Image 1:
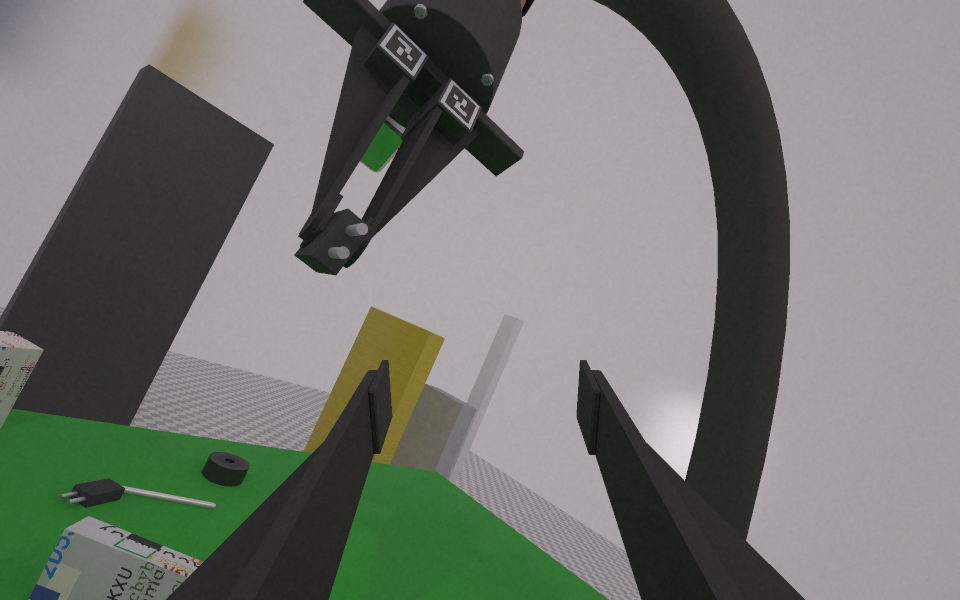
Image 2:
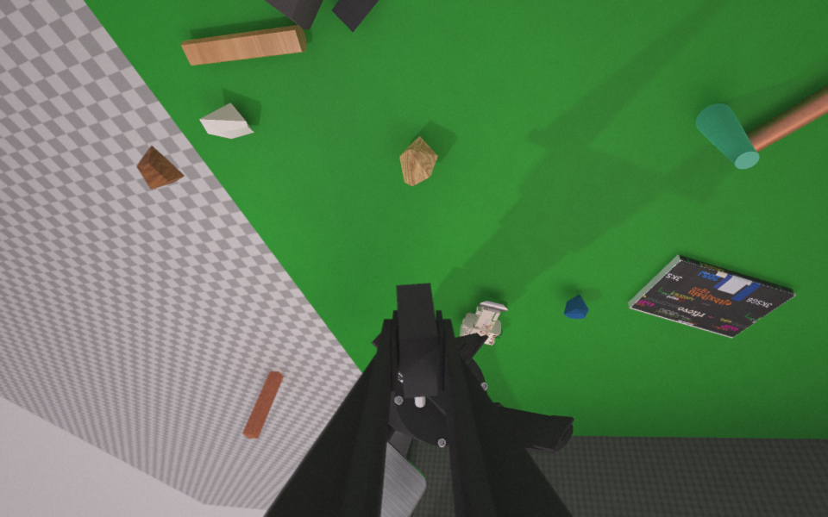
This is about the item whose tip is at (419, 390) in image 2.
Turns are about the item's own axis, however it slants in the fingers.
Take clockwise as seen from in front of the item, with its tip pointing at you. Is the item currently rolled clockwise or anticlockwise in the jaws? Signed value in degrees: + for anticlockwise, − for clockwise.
-4
